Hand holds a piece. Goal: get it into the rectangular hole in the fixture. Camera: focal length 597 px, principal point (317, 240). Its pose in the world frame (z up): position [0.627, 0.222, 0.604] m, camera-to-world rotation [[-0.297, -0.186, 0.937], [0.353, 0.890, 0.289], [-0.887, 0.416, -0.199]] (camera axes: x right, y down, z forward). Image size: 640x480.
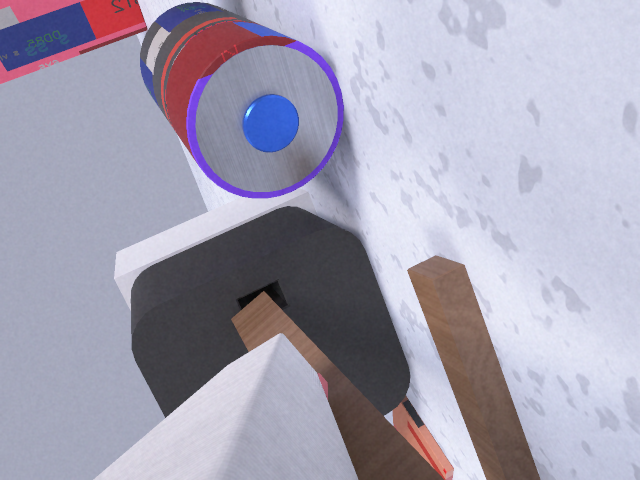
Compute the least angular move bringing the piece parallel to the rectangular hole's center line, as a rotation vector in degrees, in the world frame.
[0, 0, -5]
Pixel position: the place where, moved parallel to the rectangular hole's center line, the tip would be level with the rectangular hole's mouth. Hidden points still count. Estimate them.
(255, 313)
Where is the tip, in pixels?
(255, 314)
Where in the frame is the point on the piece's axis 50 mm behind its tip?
(327, 411)
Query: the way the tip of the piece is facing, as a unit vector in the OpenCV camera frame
[-0.26, -0.10, 0.96]
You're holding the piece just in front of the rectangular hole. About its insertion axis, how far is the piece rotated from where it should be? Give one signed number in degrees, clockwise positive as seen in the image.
-16°
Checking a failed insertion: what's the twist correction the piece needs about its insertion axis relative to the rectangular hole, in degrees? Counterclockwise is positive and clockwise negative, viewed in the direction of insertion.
-16°
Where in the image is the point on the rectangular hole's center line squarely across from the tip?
(263, 303)
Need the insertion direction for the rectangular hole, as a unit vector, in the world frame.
[1.00, 0.00, 0.00]
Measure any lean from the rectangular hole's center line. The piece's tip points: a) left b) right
b
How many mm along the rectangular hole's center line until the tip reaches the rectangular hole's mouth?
0 mm
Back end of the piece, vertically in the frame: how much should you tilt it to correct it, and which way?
5°, down
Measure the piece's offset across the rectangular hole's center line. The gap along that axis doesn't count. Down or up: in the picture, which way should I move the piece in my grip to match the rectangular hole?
up
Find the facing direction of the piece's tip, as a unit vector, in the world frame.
[1.00, 0.09, 0.00]
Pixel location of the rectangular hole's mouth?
(263, 302)
